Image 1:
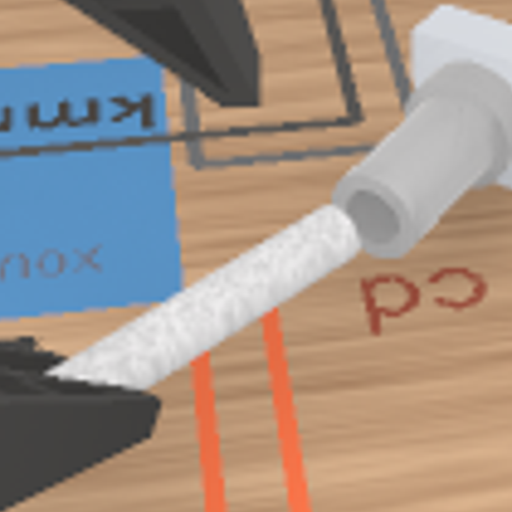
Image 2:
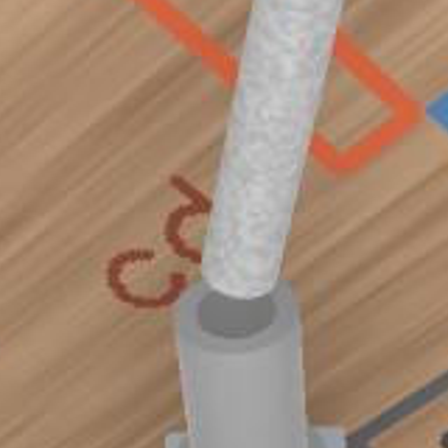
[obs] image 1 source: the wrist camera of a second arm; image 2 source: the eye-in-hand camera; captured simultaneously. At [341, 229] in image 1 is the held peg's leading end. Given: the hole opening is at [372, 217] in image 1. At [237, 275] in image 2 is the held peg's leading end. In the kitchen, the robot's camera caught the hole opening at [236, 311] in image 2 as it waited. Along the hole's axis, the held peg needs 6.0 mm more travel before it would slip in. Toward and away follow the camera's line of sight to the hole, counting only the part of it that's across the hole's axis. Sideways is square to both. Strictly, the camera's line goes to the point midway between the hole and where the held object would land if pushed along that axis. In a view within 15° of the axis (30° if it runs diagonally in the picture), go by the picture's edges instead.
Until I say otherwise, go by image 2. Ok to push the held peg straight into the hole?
No. Swing the held peg's back end 14 degrees to the left, pivoting on its tip. Shift the held peg 2 mm away from the viewer. Then guide it straight in.
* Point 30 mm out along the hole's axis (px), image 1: [230, 358]
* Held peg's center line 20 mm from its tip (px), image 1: [214, 308]
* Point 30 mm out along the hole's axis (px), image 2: [210, 42]
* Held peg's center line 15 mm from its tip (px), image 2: [266, 144]
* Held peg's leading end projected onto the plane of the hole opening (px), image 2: [242, 323]
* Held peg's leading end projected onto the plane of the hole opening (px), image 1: [368, 204]
